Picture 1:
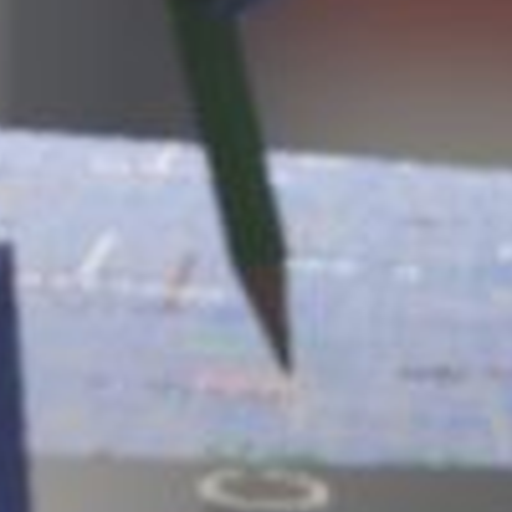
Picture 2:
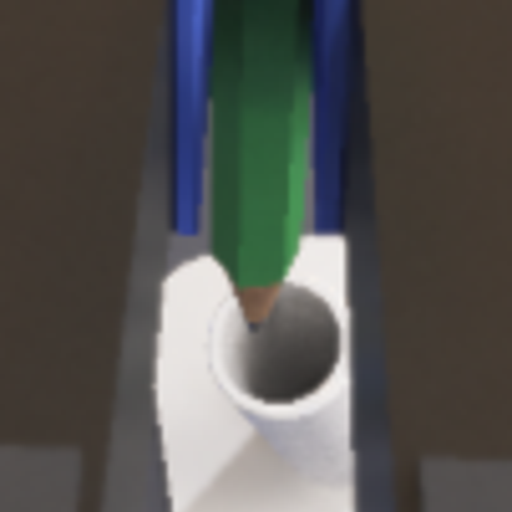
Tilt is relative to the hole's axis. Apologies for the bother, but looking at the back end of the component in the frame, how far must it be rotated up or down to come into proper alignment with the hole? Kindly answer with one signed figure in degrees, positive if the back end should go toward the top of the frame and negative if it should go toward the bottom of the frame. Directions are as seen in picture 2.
-17.4°

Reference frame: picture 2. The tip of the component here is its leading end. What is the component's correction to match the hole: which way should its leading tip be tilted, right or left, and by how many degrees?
Right, 9.9 degrees

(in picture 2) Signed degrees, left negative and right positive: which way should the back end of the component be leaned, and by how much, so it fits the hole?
-9.9°

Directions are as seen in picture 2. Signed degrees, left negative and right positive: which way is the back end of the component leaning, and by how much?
+9.9°

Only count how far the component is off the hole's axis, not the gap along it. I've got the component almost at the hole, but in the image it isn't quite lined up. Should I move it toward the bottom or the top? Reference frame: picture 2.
top

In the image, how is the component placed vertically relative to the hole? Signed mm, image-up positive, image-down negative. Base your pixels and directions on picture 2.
-2 mm

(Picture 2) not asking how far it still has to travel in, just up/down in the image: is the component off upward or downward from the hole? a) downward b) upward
a
